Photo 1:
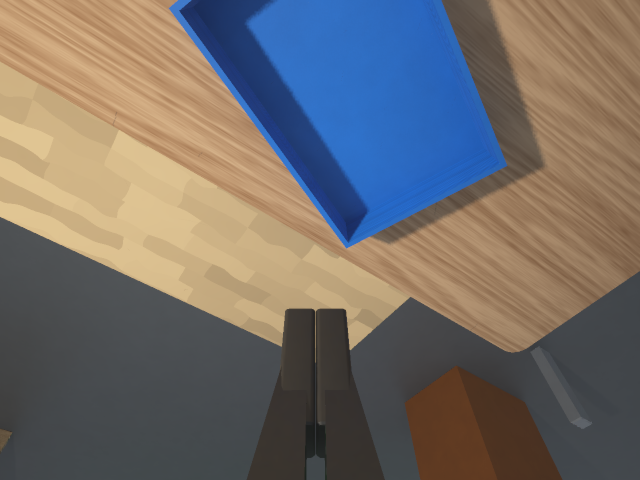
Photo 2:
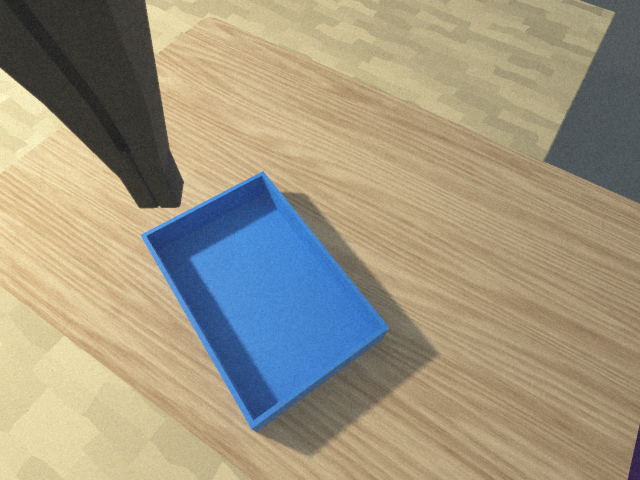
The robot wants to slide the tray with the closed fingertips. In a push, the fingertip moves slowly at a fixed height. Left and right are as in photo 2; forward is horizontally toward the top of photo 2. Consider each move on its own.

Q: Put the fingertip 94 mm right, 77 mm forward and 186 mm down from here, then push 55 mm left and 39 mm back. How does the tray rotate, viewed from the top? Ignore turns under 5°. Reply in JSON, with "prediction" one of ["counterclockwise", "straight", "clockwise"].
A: {"prediction": "straight"}

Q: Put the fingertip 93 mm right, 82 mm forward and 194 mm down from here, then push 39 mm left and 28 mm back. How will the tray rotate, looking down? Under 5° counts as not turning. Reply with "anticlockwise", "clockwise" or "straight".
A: straight

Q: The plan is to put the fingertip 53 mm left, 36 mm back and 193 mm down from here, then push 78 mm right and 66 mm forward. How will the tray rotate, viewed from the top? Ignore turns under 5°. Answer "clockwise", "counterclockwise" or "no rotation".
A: no rotation

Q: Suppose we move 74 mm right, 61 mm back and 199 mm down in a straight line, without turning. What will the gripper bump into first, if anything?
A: The tray

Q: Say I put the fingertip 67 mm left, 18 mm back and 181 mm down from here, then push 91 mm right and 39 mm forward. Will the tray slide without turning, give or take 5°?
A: No.

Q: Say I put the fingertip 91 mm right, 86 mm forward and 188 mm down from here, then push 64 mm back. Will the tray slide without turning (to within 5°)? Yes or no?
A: No

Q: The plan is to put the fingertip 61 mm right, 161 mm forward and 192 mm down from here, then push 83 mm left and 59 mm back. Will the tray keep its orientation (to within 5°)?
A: No.

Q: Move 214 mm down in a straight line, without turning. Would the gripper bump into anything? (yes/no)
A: yes

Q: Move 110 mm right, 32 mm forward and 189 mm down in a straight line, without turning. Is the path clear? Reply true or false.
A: false

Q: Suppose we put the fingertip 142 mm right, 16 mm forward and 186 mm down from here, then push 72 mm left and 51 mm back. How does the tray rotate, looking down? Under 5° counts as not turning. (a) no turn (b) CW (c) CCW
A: b

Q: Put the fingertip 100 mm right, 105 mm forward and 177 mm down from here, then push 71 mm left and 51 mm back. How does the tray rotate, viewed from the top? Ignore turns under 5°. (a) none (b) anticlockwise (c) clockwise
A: b

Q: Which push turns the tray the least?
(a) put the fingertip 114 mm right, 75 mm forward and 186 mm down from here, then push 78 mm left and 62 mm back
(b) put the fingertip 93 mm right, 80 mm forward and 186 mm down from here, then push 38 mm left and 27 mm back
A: (b)

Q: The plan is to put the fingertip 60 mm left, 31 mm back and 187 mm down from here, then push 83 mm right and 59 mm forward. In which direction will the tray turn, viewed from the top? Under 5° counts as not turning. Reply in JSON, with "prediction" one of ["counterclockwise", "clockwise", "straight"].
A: {"prediction": "straight"}

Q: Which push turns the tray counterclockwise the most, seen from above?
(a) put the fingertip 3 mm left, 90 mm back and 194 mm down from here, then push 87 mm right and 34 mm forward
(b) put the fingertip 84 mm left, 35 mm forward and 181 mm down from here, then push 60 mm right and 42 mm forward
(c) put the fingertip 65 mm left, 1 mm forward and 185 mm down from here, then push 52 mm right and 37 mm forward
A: (a)
